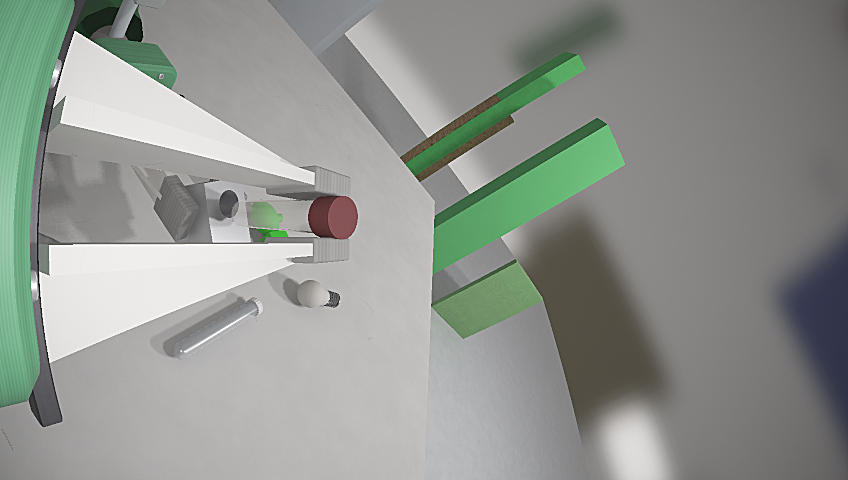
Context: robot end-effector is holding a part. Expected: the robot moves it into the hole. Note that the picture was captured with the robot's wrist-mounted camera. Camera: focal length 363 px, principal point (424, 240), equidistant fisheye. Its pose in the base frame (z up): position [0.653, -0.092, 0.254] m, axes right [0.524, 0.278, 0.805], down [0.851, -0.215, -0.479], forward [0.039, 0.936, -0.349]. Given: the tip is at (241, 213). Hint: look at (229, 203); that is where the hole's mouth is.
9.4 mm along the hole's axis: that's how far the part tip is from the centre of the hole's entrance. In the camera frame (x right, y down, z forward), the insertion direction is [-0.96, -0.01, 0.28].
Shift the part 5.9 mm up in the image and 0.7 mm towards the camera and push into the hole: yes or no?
No. Swing the part's back end 15 degrees away from the camera, pivoting on its tip. Then make that move, and push it straight in.

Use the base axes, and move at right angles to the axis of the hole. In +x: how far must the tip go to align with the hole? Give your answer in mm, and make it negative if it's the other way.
-5.2

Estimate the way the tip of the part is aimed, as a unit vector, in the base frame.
[-0.49, 0.25, -0.83]

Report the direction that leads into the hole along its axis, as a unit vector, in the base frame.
[-0.50, 0.00, -0.87]
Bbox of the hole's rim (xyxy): [219, 189, 238, 217]
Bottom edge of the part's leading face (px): (242, 225)
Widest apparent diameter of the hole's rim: 28 px
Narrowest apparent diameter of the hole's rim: 20 px
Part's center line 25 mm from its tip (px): (265, 214)
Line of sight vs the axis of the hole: 43 degrees
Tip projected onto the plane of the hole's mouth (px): (230, 214)
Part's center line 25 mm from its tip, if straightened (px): (274, 212)
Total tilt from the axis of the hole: 15 degrees
